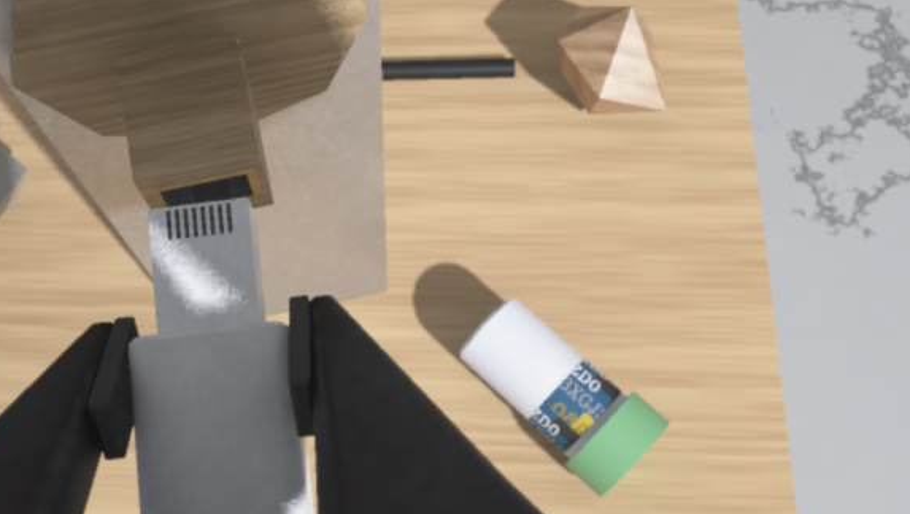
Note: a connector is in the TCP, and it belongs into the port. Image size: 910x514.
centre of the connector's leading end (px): (202, 210)
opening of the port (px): (207, 193)
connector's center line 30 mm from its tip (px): (225, 467)
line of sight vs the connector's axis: 73.3°
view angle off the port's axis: 64.2°
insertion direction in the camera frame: [-0.19, -0.92, 0.33]
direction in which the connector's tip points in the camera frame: [-0.11, -0.97, 0.21]
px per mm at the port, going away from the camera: 3.2
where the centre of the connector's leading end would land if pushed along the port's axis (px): (190, 136)
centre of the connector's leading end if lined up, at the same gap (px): (218, 259)

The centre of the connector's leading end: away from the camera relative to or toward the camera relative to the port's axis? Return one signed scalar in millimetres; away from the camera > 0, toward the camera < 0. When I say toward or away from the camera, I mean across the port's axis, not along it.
-16.2

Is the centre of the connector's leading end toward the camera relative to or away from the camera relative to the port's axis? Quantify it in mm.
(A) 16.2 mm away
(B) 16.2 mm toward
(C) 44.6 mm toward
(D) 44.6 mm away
B

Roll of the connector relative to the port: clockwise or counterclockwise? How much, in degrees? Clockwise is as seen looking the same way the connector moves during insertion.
counterclockwise, 0.4°

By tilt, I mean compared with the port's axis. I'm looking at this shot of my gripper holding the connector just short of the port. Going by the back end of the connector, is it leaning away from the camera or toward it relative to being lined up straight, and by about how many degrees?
Away from the camera, 8.1°

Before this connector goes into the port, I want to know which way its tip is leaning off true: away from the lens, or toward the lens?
Toward the lens

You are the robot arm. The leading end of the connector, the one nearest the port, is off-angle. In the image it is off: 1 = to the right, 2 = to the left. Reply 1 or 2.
1
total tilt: 9.0°
